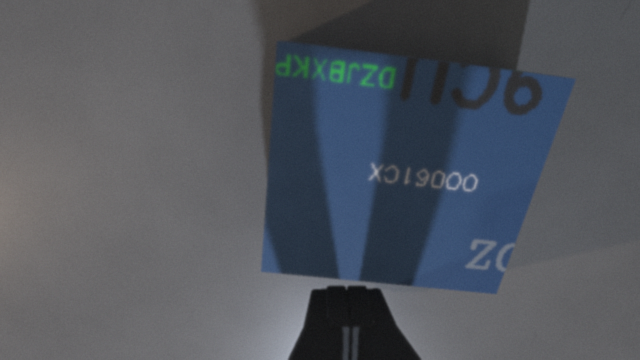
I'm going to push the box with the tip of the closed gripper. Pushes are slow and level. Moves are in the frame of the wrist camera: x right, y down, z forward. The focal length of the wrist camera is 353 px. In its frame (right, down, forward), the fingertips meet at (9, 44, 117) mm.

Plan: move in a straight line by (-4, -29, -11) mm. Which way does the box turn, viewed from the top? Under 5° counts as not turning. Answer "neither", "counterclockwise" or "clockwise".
clockwise

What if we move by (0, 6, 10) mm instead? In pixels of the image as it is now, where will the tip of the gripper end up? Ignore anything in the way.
(344, 317)

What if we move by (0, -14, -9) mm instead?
(347, 278)

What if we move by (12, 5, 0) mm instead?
(382, 325)

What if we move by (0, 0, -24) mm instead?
(352, 345)
